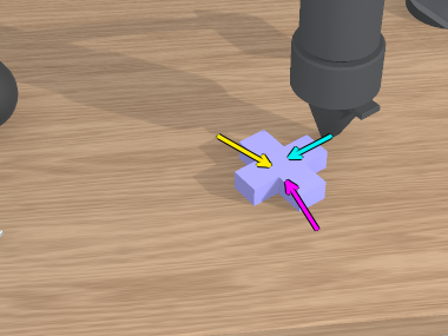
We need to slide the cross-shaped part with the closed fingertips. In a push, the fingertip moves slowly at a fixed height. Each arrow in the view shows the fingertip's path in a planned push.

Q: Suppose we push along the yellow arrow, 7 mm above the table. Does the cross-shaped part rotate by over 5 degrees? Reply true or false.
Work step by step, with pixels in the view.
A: The push goes from [218, 136] to [268, 164].
In the view, it goes mostly right.
The center of mass is at [281, 169].
The push's line passes through the center of mass.
Pushing right, through the center of mass, slides it with almost no turn.
Answer: false
